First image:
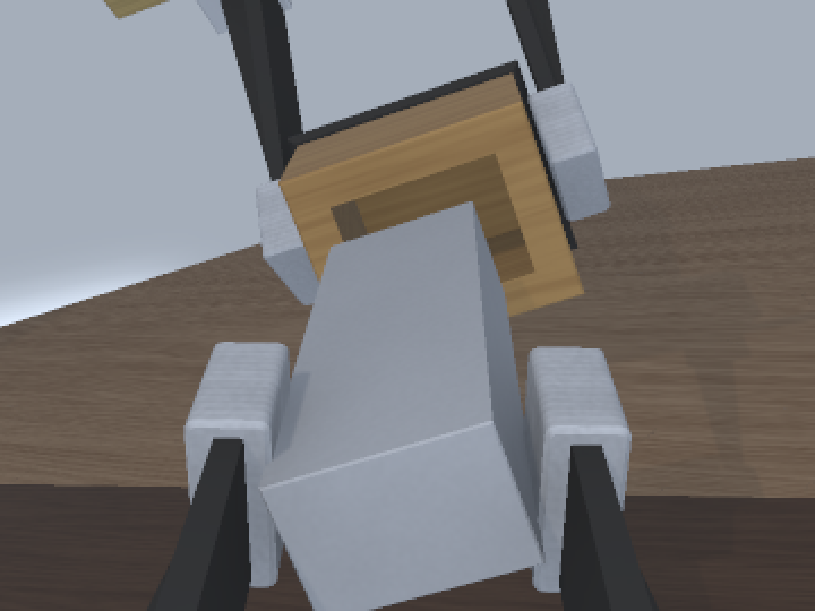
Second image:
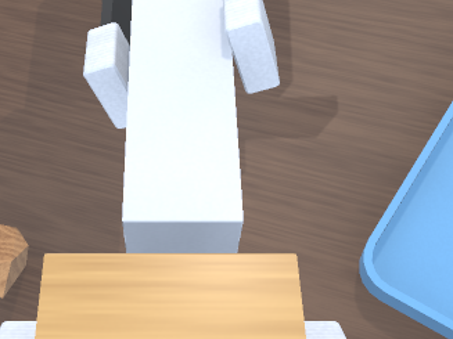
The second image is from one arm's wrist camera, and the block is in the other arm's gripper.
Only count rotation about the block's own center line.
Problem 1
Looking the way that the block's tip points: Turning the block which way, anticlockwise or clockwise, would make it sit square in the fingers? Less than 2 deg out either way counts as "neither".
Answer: Clockwise
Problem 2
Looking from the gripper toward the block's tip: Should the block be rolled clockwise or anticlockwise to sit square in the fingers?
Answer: Clockwise
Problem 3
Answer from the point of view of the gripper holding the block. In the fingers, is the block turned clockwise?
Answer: No
